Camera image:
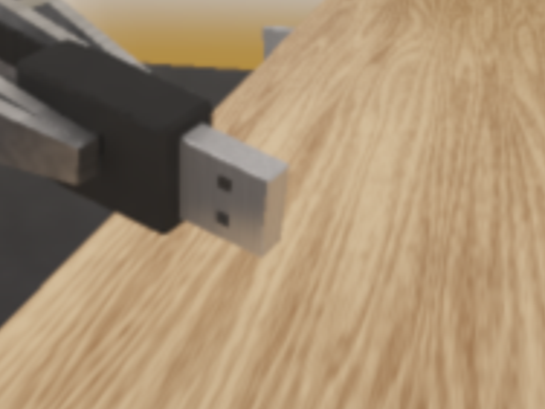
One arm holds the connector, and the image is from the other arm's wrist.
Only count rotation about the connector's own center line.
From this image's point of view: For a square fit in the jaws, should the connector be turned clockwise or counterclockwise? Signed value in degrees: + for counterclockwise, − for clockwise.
-4
